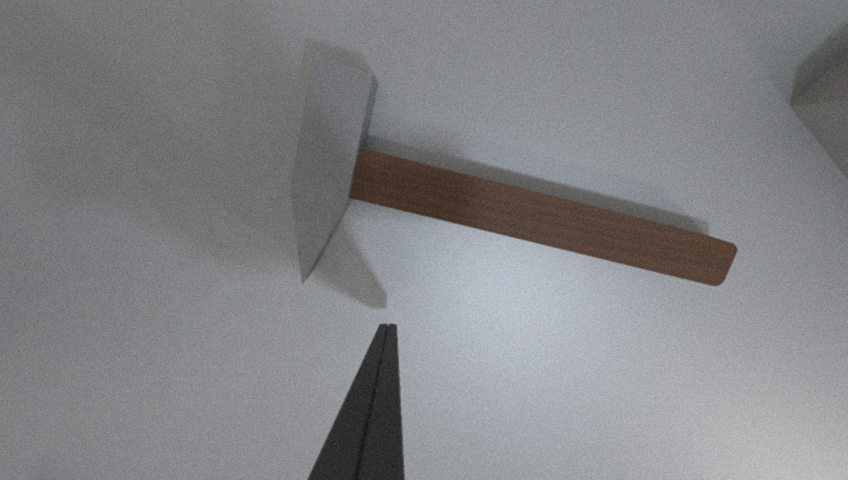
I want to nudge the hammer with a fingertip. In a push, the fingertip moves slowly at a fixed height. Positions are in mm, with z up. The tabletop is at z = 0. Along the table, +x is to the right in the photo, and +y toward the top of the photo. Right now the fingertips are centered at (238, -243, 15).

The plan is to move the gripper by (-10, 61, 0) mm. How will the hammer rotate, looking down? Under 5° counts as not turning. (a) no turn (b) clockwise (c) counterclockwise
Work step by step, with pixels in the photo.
The push goes from (388, 329) to (356, 176).
In the photo, it goes mostly up.
The center of mass is at (356, 166).
The push's line passes through the center of mass.
Pushing up, through the center of mass, slides it with almost no turn.
Answer: a

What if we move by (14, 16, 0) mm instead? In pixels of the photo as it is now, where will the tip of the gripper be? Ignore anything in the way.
(423, 290)
